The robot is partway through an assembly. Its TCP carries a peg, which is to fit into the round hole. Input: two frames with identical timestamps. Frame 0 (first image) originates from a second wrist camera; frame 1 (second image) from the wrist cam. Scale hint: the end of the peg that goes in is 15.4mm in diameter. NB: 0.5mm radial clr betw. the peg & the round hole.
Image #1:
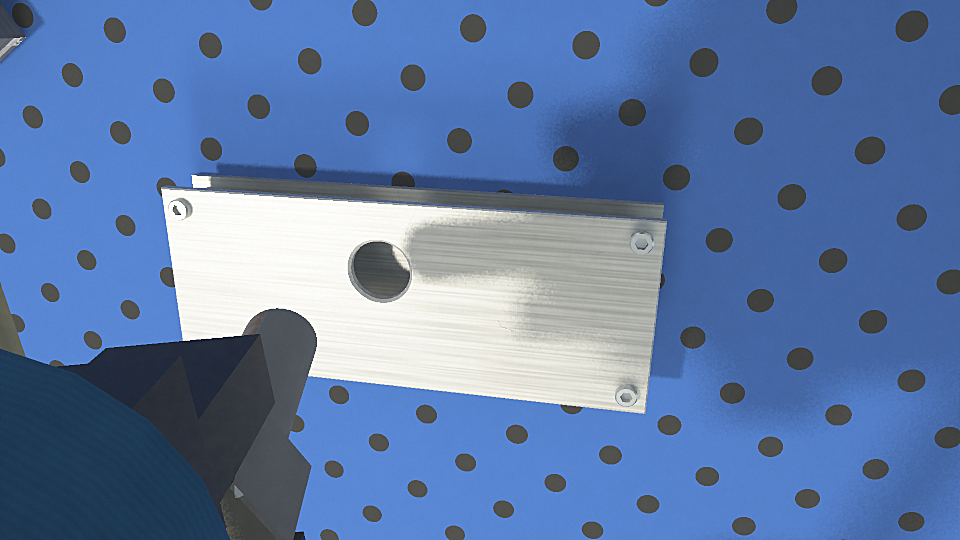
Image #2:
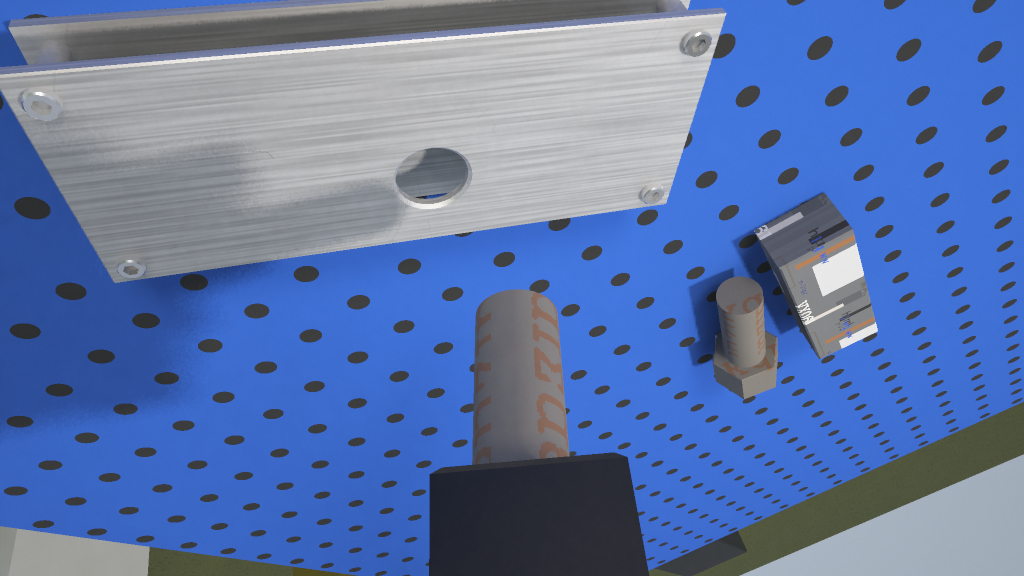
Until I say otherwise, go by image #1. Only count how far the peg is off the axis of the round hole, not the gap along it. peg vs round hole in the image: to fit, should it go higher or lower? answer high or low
high
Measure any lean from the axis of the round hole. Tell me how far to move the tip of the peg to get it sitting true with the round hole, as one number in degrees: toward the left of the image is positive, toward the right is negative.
-14°
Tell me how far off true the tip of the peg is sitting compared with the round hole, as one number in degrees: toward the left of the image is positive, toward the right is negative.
14°
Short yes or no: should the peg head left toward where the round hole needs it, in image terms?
No
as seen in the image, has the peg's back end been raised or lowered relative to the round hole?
it's been lowered.
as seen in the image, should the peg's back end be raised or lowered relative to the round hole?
it should be raised.
